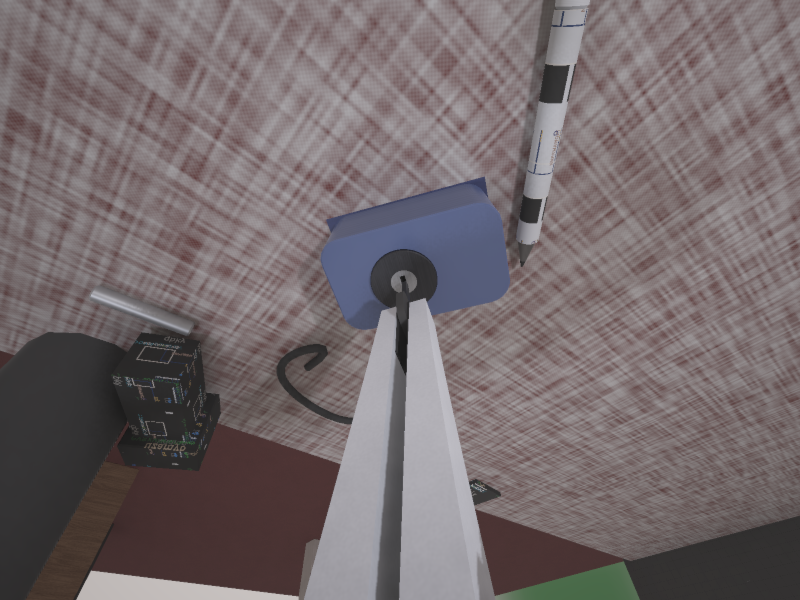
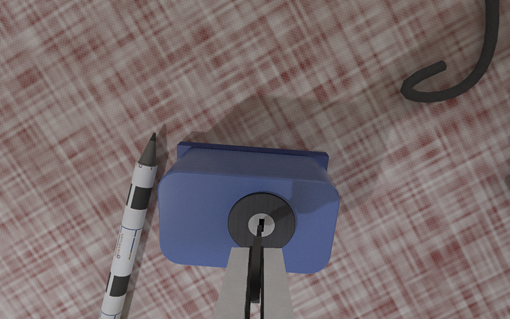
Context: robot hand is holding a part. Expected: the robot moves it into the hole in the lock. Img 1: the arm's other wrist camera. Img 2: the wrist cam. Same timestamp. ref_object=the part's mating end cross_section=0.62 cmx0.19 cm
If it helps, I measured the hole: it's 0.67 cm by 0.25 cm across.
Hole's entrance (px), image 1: (403, 282)
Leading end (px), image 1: (405, 284)
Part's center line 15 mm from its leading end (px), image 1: (406, 300)
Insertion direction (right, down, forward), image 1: [0.00, -0.51, 0.86]
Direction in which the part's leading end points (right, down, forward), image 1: [-0.03, -0.51, 0.86]
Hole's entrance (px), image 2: (261, 225)
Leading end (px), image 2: (259, 227)
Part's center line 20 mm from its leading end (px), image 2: (257, 253)
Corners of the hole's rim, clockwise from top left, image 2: (259, 218), (264, 218), (263, 231), (258, 231)
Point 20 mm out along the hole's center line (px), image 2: (261, 251)
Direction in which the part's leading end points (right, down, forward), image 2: [0.05, -0.30, 0.95]
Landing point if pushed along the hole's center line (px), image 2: (259, 224)
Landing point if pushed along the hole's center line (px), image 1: (405, 282)
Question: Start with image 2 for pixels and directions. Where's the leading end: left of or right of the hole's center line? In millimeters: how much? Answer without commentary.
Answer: 0.8 mm left
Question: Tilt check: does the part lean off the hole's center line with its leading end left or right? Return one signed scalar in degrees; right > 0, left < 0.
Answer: 2
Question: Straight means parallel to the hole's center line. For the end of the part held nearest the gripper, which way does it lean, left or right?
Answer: left
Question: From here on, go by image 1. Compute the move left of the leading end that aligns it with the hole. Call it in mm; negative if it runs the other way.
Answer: 0.8
